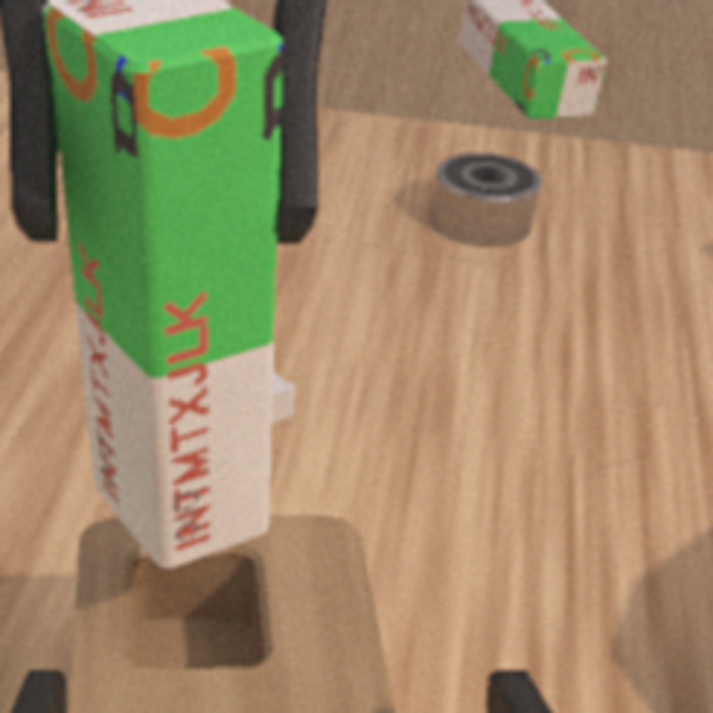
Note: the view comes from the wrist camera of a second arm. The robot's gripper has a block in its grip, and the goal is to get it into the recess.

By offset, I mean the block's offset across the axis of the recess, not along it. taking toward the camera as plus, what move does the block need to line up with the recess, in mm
+2.3 mm
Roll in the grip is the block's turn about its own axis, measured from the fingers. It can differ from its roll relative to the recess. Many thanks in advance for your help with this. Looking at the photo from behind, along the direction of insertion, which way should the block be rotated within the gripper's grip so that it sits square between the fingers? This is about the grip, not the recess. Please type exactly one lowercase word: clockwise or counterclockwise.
clockwise
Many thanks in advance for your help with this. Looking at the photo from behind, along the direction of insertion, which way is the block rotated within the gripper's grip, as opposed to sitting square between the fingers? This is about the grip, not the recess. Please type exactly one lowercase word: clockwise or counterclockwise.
counterclockwise
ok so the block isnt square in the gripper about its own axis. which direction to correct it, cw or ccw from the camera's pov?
cw
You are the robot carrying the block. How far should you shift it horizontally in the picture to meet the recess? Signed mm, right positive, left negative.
+2.7 mm
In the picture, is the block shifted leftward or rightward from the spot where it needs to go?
It's shifted leftward.
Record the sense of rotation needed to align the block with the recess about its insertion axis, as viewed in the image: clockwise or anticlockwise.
clockwise
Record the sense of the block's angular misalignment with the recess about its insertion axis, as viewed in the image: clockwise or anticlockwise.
anticlockwise
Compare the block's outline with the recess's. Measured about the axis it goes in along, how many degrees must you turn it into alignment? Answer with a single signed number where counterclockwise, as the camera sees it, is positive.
-27 degrees
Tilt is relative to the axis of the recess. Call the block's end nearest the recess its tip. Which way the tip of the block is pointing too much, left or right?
It points too much to the right.
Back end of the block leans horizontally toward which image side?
Left
